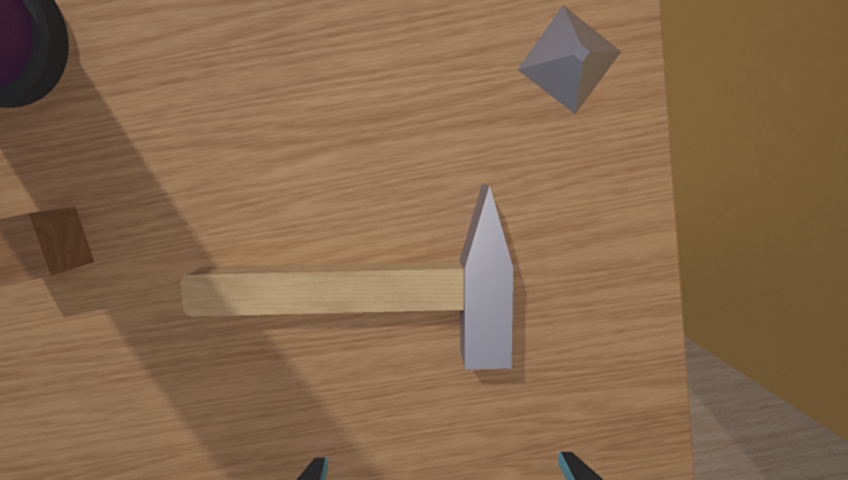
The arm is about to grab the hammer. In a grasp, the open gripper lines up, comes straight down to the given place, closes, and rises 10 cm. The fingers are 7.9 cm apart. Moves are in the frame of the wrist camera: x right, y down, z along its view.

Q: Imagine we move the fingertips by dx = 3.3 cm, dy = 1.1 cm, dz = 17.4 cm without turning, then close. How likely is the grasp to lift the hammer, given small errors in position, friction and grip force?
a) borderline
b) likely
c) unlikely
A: a
